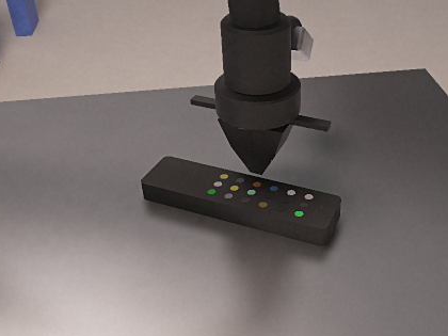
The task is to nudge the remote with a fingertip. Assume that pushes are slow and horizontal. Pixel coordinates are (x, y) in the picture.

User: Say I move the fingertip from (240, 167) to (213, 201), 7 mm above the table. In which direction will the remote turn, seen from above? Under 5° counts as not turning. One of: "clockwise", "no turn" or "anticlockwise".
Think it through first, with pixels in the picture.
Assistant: In the picture, it goes mostly down.
The center of mass is at (239, 197).
The push's line passes left of the center of mass.
Pushing down, left of the center of mass, turns it counterclockwise.
Answer: anticlockwise
